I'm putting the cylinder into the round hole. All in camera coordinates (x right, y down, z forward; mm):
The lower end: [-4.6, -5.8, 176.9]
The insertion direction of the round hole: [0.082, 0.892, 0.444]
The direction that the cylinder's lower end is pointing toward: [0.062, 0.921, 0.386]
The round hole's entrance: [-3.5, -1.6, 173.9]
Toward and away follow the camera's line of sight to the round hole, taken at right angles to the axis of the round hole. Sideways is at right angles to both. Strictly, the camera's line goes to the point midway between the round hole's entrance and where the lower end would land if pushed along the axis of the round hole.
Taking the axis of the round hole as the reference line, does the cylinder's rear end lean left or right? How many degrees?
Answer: Right, 1°
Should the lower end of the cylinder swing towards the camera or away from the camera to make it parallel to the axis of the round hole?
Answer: Away
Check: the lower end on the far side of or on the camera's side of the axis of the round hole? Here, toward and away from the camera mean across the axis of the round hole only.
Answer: Far side
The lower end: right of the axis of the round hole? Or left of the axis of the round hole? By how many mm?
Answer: Left, 1 mm
